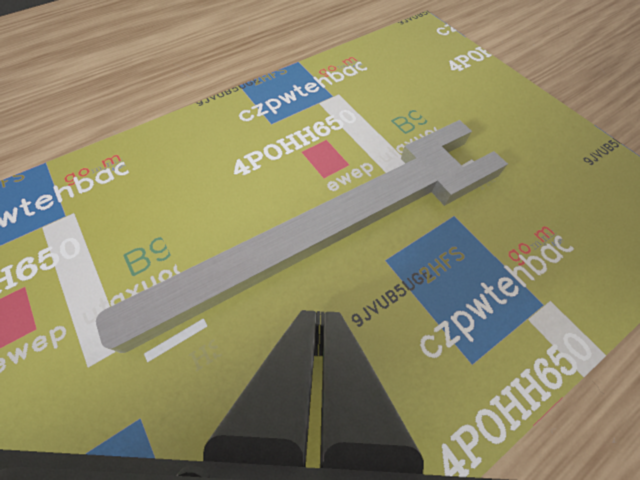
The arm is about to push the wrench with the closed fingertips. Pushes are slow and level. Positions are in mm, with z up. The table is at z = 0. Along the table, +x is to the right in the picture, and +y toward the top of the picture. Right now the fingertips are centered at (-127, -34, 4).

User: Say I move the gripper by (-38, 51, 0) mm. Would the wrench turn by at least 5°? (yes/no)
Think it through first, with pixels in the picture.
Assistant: The push goes from (319, 325) to (240, 220).
In the picture, it goes mostly up.
The center of mass is at (338, 218).
The push's line passes left of the center of mass.
Pushing up, left of the center of mass, turns it clockwise.
Answer: yes

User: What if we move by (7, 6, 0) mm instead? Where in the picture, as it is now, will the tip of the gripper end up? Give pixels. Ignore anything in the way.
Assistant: (335, 311)

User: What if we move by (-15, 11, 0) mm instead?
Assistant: (283, 300)
